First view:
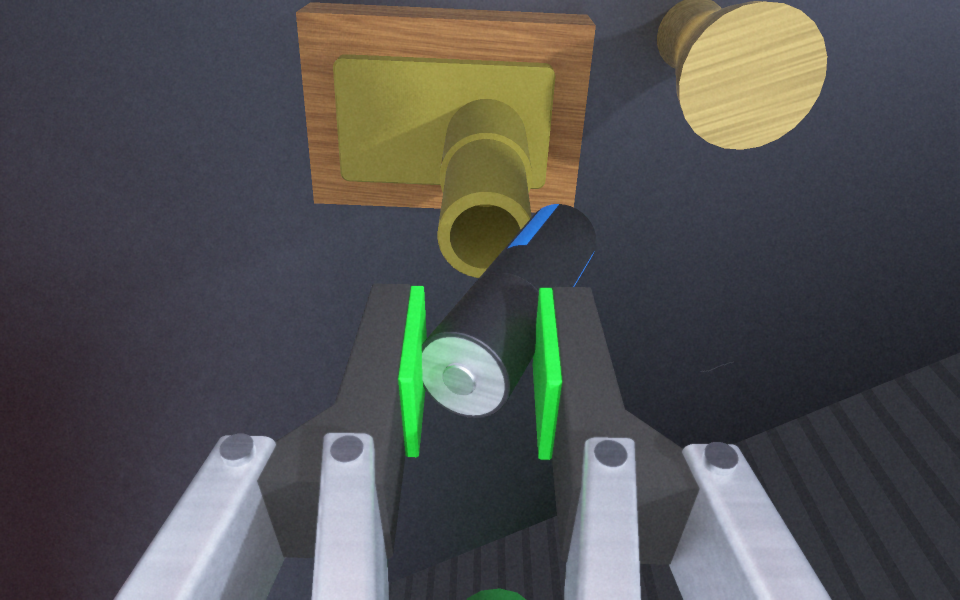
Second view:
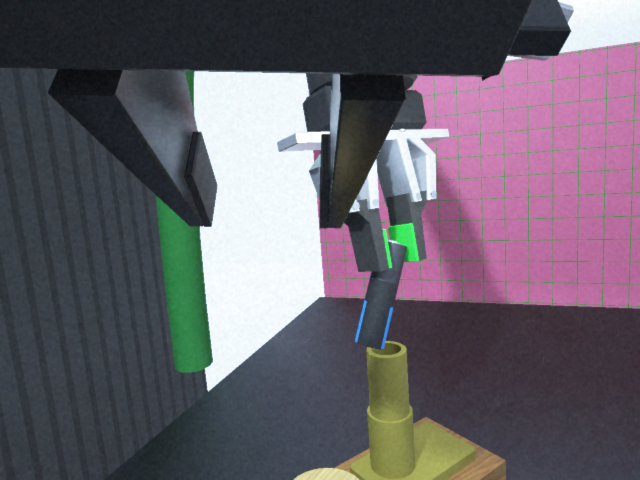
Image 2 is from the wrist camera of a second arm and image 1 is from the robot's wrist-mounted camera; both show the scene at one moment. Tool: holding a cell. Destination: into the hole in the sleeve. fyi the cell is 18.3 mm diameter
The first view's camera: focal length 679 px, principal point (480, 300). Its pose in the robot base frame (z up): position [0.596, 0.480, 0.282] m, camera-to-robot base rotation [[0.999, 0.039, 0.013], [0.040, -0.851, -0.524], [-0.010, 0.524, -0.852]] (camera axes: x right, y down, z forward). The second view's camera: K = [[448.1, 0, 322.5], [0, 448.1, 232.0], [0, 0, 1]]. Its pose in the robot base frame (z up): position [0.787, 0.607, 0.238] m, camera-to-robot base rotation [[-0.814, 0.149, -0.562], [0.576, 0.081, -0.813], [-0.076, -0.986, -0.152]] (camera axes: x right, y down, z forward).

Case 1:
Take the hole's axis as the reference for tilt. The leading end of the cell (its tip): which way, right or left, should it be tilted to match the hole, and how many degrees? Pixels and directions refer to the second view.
Right, 16.7°
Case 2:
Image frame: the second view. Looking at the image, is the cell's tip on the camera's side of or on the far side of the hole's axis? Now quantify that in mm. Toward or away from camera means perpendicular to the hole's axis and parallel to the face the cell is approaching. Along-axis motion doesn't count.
17 mm to the camera's side
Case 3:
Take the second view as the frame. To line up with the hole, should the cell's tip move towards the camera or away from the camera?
away
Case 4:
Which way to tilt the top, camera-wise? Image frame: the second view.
Toward the camera.
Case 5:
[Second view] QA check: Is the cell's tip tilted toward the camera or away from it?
The tip is tilted 13.6° toward the camera.
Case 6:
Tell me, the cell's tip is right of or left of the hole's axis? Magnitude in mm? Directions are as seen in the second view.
11 mm left
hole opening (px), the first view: (485, 237)
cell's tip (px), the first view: (561, 237)
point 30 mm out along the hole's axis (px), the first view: (485, 294)
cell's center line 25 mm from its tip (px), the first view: (530, 279)
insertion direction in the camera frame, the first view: [0.01, -0.52, 0.85]
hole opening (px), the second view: (386, 348)
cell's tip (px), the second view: (369, 345)
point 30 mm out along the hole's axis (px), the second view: (383, 304)
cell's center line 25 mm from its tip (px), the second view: (378, 305)
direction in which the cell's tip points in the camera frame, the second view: [-0.24, 0.97, -0.05]
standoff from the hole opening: 10 mm
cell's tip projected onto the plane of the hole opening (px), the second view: (370, 360)
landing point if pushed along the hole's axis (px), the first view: (557, 220)
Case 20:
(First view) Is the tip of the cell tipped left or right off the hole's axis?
right
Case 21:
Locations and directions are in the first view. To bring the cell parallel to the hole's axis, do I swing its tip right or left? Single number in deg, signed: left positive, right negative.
20.9
